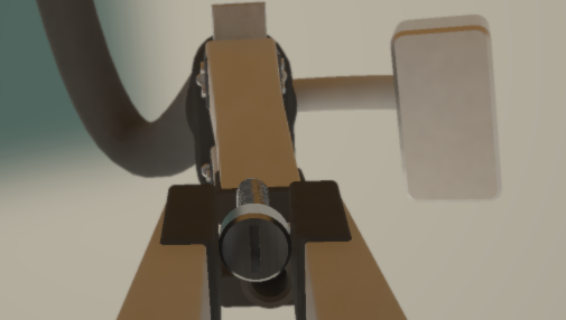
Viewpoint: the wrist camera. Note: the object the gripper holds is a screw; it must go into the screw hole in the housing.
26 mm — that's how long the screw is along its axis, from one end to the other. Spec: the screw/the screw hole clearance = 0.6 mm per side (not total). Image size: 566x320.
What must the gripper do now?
Swing the screw's tail end 2° to the right and 2° nearer to the camera, pivoting on its tip. Shift the screw 1 mm to the right and 19 mm further from the camera. Then push it straight in.
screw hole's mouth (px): (269, 280)
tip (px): (252, 192)
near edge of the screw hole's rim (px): (266, 263)
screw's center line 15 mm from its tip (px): (253, 222)
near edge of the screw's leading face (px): (250, 177)
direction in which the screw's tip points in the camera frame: [0.10, -0.18, 0.98]
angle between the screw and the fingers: 8°
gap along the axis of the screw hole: 2 mm
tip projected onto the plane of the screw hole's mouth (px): (251, 188)
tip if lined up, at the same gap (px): (270, 286)
